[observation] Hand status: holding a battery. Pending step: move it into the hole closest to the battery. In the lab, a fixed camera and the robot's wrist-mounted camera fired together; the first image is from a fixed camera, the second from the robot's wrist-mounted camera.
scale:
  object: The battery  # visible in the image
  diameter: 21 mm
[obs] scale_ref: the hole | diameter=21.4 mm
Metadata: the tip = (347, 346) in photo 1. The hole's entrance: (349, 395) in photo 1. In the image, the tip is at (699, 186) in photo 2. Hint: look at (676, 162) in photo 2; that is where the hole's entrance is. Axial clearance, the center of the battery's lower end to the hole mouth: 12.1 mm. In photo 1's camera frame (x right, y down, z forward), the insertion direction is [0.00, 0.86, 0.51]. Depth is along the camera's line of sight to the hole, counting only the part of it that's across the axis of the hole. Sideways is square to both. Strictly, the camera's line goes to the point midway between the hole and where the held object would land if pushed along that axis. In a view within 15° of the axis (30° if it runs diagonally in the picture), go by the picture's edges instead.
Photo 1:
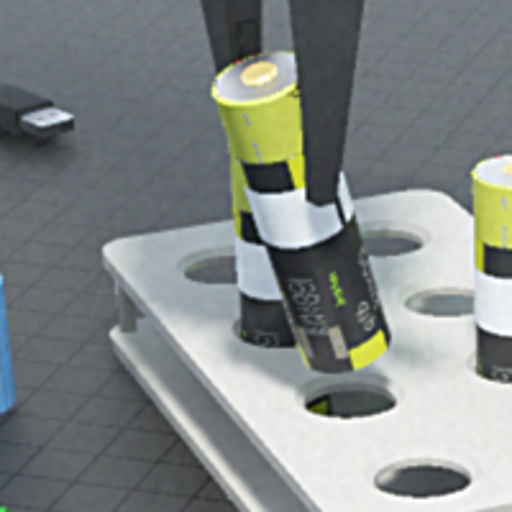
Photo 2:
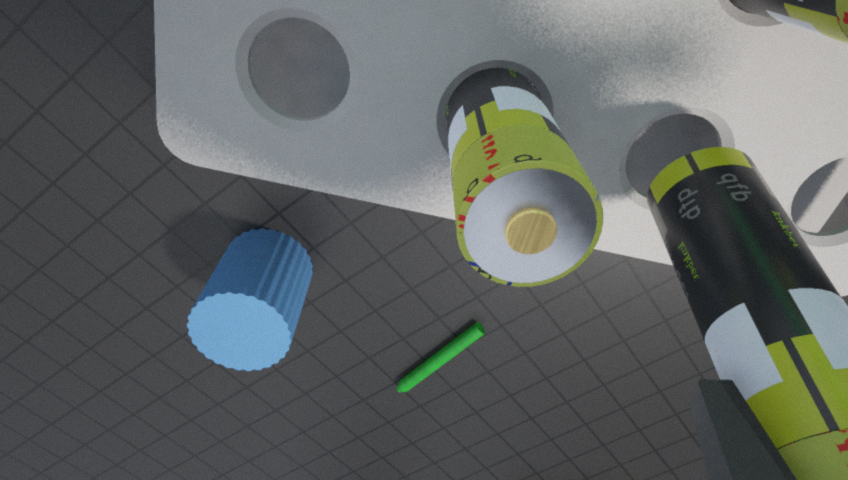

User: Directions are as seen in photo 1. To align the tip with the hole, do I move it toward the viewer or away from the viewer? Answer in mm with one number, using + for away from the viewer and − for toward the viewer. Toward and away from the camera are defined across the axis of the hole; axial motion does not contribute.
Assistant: 0
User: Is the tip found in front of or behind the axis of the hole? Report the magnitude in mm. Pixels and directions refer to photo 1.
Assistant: 0 mm
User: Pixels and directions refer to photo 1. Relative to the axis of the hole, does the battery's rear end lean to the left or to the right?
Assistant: Left
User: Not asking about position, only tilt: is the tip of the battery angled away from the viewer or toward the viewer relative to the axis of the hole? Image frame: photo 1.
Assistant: Away
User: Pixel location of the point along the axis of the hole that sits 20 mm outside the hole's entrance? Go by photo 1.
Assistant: (346, 314)
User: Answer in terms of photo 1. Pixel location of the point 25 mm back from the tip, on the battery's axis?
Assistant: (317, 255)
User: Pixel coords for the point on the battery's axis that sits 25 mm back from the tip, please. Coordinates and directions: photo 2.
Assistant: (748, 281)
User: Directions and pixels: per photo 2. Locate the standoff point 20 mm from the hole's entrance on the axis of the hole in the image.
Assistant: (716, 203)
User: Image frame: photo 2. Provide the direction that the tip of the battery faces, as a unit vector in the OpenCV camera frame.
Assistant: [-0.01, -0.74, 0.67]
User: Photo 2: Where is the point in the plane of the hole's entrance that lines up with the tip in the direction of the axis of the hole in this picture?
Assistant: (676, 162)
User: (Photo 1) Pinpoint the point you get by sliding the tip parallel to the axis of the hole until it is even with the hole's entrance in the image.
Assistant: (349, 395)
